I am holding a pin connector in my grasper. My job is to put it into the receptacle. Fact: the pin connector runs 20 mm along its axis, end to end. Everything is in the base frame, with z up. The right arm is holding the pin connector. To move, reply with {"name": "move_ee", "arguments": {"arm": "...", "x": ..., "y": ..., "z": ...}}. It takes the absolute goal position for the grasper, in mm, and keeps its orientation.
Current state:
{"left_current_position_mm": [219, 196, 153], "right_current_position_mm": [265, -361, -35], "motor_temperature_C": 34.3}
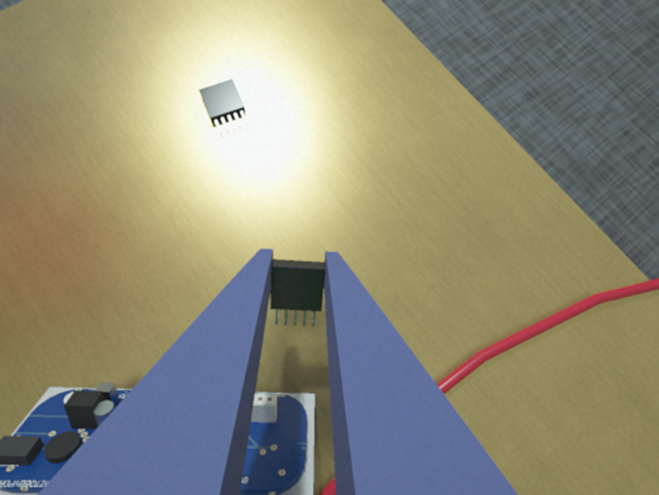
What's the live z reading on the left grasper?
153 mm
